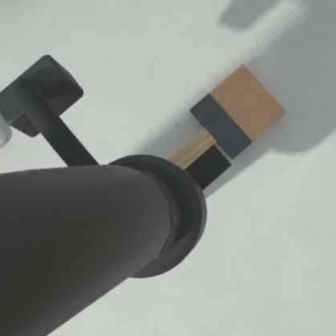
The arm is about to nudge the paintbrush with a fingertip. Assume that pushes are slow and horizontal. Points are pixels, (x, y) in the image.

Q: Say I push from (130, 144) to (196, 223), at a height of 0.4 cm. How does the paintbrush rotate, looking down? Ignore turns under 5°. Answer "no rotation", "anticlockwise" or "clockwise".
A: anticlockwise
